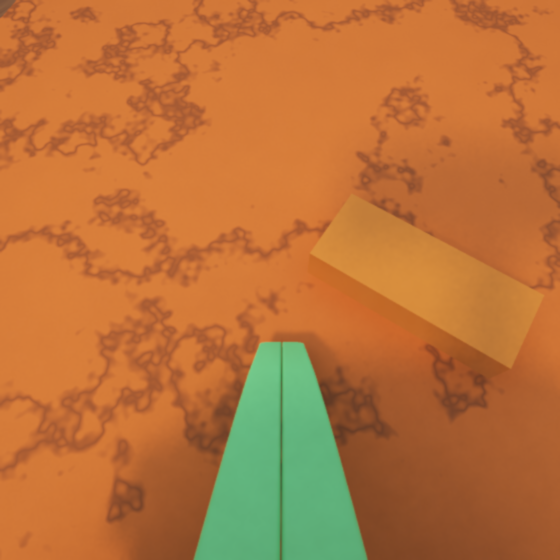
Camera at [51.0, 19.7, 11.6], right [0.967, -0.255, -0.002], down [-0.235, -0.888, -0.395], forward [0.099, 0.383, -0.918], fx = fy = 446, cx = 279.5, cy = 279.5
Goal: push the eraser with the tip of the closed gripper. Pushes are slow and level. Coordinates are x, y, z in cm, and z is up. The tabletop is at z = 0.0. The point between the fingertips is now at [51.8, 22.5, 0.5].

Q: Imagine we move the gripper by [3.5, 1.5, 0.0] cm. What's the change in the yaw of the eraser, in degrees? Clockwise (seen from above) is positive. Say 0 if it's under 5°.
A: 21
